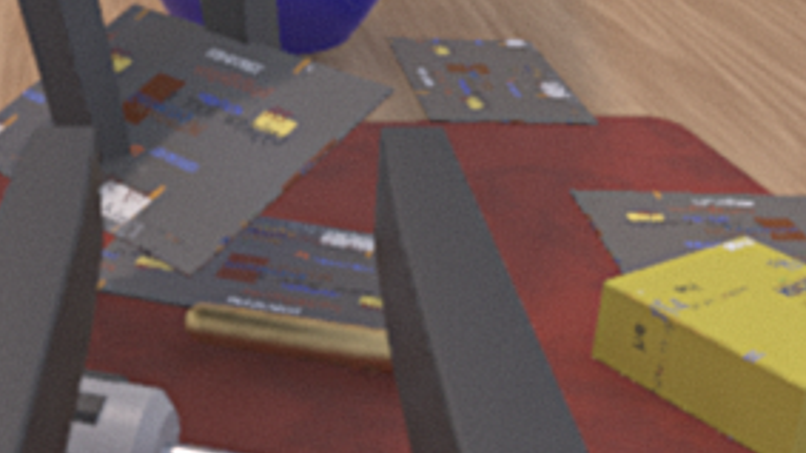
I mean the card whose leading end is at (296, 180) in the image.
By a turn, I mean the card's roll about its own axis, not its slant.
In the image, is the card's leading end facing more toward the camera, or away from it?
Toward
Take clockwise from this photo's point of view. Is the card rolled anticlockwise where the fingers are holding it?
Yes
